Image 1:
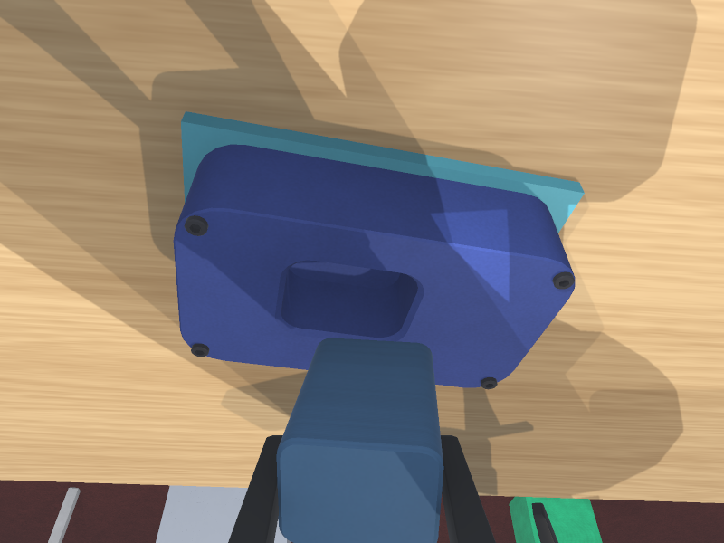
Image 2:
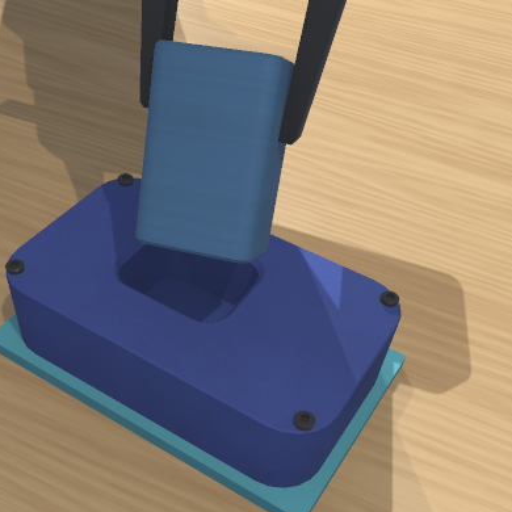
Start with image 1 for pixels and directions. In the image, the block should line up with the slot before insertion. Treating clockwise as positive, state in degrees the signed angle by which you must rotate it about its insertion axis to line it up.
+12°

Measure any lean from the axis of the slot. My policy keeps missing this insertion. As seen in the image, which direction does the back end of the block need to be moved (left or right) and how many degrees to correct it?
Right, 5 degrees

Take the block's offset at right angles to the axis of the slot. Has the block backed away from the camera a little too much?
Yes

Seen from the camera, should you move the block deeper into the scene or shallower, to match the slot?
Shallower

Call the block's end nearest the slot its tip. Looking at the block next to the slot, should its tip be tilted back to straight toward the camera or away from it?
Its tip should be tilted back toward the camera.

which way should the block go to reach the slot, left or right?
left
